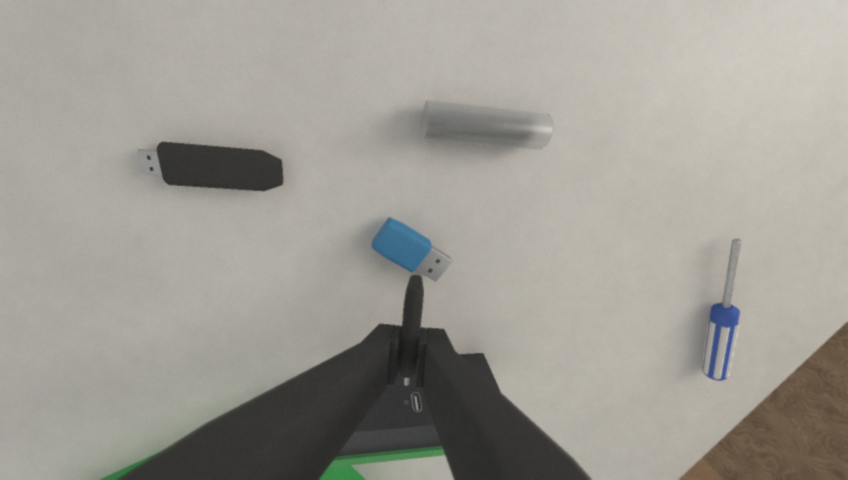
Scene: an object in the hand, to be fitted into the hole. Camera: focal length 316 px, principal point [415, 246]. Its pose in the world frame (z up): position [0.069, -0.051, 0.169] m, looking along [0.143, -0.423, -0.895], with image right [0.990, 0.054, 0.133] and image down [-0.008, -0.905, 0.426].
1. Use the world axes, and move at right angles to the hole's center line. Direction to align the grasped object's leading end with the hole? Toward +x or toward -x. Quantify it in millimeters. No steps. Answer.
+x, 5.4 mm
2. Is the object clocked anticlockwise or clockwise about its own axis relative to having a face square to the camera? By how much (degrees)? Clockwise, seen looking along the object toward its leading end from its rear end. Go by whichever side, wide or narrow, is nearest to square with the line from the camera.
clockwise, 1°
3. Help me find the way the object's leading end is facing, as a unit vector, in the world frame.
[-0.02, -1.00, -0.03]
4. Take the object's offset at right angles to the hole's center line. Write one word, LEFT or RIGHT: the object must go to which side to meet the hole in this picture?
RIGHT
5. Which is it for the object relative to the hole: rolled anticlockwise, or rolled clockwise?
clockwise
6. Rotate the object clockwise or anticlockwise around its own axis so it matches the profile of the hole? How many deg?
anticlockwise, 12°
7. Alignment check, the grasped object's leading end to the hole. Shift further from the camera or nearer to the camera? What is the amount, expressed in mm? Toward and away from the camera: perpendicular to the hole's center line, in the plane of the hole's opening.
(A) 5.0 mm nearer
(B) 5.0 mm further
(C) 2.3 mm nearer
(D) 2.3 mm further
B
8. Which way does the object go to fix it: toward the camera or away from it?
Away from the camera, 5.0 mm.
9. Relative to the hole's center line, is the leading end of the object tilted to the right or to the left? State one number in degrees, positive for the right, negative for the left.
-1
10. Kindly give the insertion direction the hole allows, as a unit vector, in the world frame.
[0.00, -1.00, 0.00]
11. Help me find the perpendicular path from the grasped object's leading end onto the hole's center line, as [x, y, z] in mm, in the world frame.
[5.4, 0.0, -4.0]
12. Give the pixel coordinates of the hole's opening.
[416, 401]
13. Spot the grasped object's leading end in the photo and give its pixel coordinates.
[406, 376]
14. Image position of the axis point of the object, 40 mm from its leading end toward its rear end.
[414, 291]
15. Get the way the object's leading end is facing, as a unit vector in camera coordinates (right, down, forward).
[-0.08, 0.89, 0.45]
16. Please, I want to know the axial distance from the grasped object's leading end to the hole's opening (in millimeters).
19.6 mm
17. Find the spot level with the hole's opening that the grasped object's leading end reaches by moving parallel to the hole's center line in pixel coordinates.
[404, 411]
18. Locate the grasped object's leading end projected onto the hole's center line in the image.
[419, 368]
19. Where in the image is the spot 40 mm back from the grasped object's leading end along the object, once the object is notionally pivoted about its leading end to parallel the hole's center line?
[412, 289]
